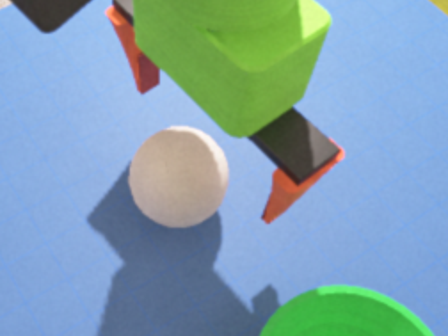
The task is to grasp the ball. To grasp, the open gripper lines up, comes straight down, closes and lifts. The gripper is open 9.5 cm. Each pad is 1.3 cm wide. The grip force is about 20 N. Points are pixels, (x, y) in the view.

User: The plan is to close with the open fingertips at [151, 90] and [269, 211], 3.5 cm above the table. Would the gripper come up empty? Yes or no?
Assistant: Yes
